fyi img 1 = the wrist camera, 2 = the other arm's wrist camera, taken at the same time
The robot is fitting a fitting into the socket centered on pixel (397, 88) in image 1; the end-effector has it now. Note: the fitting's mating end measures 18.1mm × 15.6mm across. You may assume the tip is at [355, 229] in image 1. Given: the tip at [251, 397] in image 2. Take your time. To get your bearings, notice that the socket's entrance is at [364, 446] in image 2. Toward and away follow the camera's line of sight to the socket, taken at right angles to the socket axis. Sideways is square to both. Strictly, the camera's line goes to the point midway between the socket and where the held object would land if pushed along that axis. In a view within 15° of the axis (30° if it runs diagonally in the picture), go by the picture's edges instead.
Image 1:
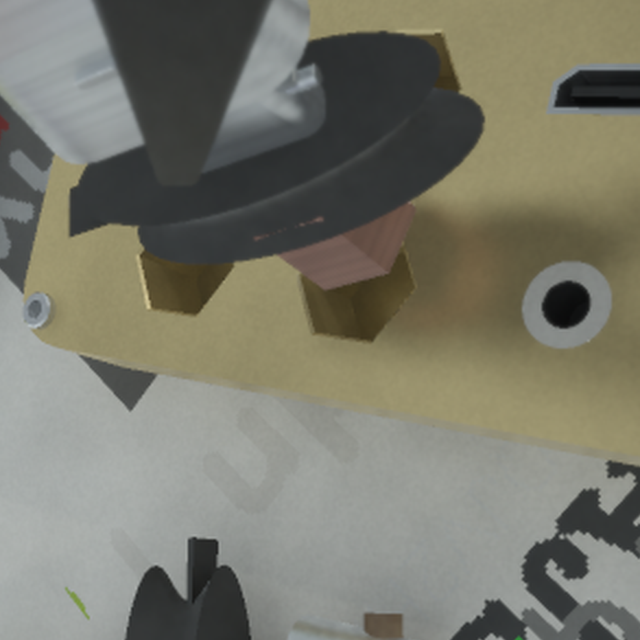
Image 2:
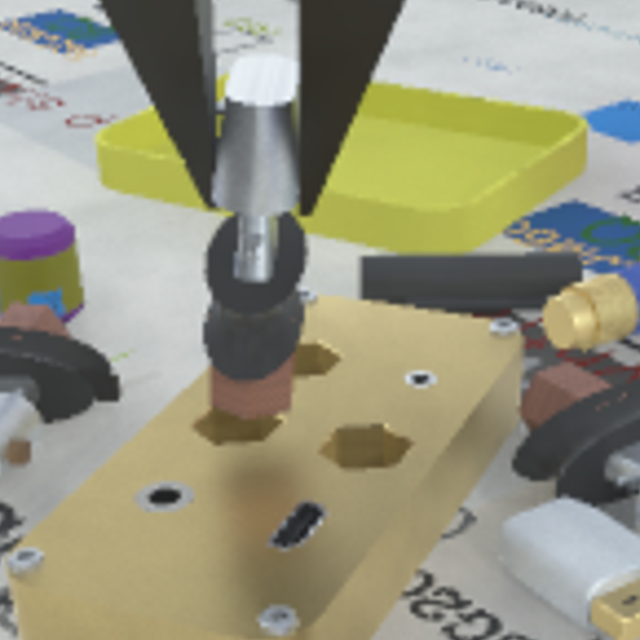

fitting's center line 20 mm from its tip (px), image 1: [282, 168]
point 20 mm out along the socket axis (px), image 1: [330, 31]
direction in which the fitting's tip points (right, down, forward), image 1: [0.56, 0.24, 0.79]
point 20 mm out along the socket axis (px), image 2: [362, 352]
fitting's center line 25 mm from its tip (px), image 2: [255, 279]
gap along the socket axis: 8.2 mm
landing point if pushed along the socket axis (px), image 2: [254, 434]
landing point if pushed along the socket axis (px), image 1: [381, 245]
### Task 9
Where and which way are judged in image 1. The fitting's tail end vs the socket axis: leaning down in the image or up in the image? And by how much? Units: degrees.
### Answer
up, 5°
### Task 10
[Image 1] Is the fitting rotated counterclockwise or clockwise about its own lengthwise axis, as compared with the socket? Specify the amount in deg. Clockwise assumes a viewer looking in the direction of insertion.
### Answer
counterclockwise, 21°
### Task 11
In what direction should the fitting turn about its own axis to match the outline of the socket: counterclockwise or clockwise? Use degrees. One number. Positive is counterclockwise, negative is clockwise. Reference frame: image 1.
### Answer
-21
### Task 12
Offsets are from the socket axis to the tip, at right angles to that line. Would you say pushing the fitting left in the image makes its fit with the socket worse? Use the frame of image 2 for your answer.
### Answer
Yes
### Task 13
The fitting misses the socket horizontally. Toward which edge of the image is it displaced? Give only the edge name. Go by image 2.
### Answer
left
